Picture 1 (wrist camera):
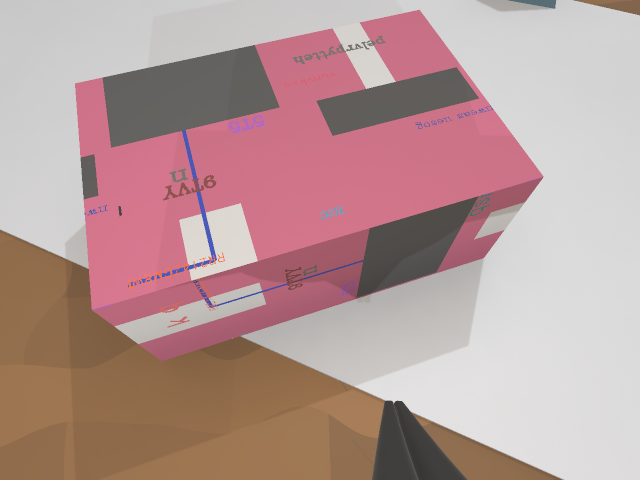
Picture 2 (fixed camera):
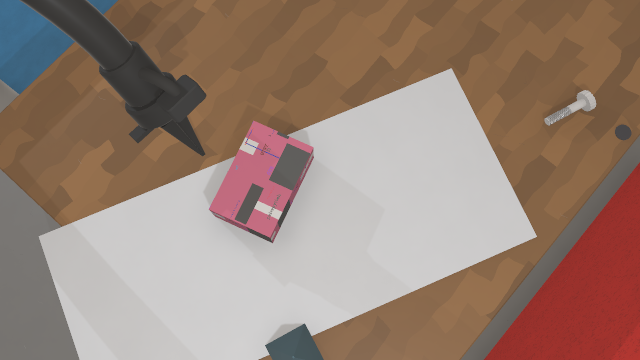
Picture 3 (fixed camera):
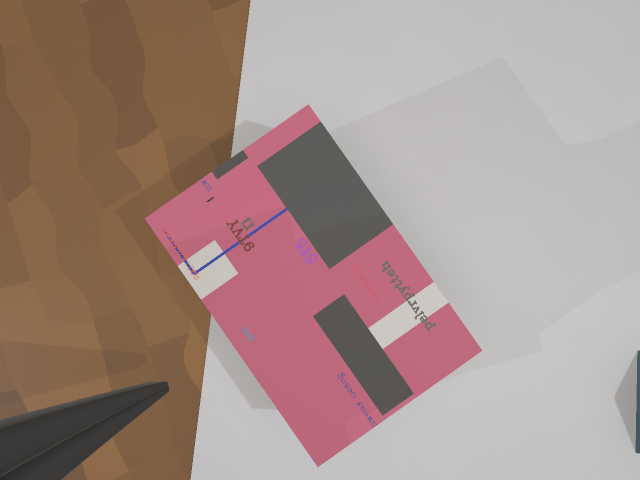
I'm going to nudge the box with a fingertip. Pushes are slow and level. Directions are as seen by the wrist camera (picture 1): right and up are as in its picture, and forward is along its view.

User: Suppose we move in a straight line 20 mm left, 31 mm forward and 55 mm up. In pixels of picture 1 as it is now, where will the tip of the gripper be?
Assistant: [317, 222]

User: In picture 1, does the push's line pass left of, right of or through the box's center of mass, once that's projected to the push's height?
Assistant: Through it

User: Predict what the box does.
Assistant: It slides along with almost no turn.

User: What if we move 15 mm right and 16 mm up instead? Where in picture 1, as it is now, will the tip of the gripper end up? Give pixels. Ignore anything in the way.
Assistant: [449, 366]

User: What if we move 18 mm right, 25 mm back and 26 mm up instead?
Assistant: [502, 352]

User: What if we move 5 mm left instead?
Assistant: [374, 425]
